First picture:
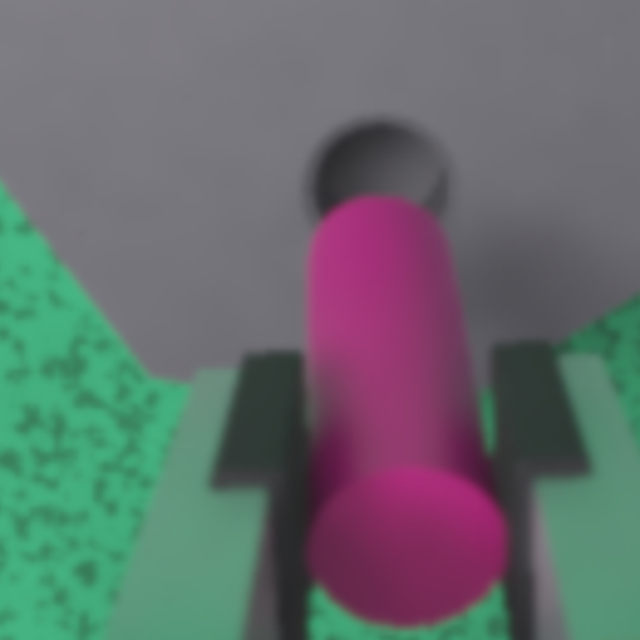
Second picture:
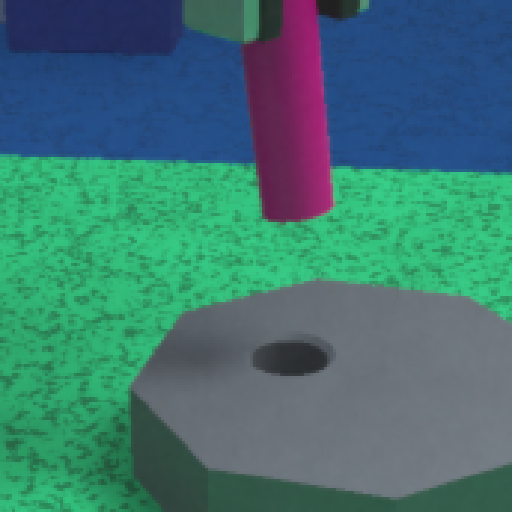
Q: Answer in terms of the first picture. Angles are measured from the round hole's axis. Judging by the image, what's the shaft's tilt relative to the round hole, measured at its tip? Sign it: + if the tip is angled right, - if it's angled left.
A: -2.7°
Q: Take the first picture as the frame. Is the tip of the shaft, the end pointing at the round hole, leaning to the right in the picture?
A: No
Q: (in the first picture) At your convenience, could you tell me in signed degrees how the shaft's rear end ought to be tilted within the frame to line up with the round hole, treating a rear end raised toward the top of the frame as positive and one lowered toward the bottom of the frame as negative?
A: +10.0°
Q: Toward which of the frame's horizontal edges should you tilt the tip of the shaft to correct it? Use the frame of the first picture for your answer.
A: Toward the bottom edge
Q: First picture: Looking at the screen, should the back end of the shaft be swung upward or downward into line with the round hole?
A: upward
